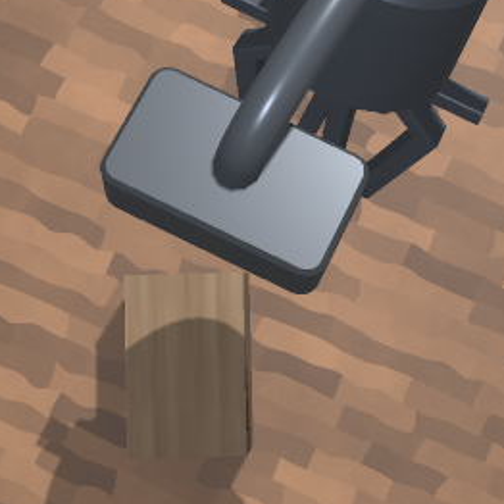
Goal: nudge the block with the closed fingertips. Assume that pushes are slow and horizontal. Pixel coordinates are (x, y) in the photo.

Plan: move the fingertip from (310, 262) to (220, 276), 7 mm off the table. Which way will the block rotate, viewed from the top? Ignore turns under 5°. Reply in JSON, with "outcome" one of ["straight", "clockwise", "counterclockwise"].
{"outcome": "counterclockwise"}

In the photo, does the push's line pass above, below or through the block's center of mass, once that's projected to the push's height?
Above it

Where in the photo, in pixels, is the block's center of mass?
(190, 362)

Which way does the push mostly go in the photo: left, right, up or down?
left
